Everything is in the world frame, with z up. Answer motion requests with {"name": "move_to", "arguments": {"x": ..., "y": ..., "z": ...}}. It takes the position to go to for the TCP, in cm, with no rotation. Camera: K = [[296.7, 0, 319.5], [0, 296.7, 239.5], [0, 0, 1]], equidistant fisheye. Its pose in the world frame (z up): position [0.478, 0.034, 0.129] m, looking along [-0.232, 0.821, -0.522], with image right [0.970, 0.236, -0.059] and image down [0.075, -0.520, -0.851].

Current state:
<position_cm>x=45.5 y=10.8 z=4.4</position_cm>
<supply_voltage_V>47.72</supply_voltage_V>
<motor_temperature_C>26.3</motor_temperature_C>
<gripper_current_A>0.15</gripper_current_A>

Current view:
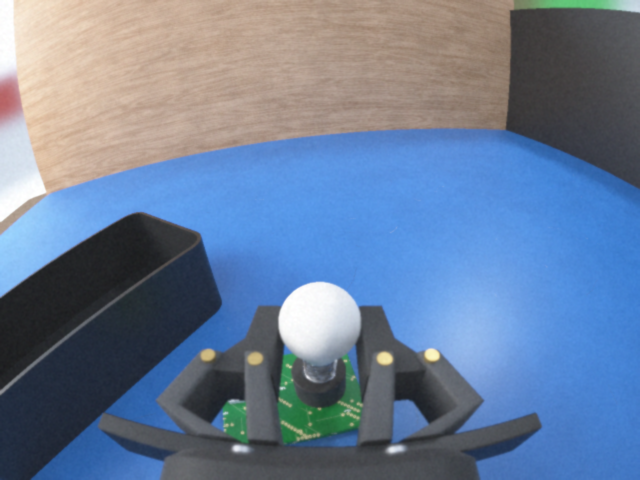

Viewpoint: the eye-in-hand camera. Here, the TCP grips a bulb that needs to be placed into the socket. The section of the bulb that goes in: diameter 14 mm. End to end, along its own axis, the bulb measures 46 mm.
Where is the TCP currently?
x=45.5 y=10.8 z=4.4
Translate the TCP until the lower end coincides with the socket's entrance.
{"name": "move_to", "arguments": {"x": 45.4, "y": 10.9, "z": 4.3}}
